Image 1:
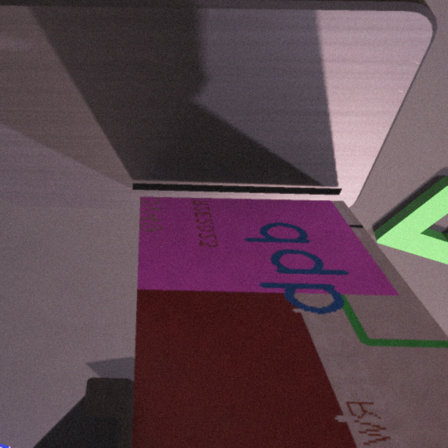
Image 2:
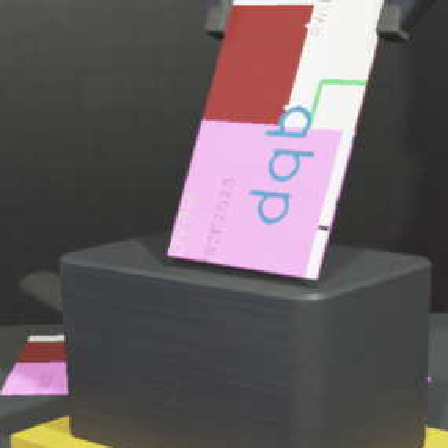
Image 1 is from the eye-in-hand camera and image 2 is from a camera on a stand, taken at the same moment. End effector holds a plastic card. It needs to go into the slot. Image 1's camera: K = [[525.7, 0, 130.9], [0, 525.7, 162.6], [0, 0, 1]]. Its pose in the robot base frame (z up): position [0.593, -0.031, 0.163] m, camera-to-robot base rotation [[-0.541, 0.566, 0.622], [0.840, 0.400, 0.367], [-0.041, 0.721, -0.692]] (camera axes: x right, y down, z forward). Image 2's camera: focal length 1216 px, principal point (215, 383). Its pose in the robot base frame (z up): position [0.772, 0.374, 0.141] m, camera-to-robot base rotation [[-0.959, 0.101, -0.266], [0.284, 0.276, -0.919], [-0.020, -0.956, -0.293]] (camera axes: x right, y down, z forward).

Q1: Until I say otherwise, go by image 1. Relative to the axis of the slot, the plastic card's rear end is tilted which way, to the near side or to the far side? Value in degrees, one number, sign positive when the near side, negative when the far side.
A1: 23
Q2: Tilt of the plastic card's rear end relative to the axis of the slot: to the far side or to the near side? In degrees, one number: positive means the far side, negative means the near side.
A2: -23
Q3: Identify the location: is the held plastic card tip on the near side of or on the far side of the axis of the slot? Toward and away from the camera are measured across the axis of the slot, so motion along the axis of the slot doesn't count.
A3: Far side
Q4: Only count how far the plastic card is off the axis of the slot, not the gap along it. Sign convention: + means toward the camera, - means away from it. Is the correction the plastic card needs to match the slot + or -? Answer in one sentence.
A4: The correction is +.
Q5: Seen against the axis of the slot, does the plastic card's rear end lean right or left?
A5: Right
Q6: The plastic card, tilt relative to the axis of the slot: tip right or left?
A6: Left
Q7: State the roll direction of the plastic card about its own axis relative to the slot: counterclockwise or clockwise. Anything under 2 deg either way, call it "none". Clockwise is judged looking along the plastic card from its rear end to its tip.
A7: none
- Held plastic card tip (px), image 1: (241, 199)
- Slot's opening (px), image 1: (236, 189)
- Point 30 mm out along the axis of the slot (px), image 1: (248, 287)
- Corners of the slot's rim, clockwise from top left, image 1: (132, 183), (342, 188), (339, 195), (132, 189)
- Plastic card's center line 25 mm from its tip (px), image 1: (259, 249)
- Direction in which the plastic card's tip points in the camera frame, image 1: [0.03, -0.38, 0.92]
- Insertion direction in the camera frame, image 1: [0.04, -0.72, 0.69]
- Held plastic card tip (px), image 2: (238, 267)
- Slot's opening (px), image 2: (237, 275)
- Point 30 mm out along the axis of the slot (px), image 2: (236, 169)
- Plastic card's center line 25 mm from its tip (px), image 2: (260, 182)
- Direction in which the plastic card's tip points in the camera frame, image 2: [-0.25, 0.97, -0.02]
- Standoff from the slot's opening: 0.3 cm
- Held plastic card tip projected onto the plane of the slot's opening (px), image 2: (238, 276)
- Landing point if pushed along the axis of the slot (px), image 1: (240, 191)
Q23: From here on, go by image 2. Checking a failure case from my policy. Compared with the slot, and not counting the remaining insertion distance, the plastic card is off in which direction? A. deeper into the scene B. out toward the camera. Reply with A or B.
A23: B
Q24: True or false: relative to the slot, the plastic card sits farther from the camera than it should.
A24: False
